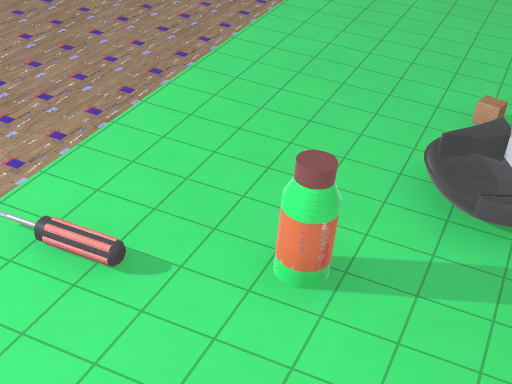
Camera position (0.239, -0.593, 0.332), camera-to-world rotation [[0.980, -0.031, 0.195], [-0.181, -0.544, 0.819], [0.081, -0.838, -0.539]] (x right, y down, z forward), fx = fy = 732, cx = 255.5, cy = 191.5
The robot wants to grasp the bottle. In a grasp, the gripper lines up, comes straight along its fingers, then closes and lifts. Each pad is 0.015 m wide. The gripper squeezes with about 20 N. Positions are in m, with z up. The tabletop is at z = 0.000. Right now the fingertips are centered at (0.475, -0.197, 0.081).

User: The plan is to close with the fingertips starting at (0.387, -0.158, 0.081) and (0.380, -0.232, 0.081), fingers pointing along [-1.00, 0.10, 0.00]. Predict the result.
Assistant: It slips out as the fingers close.
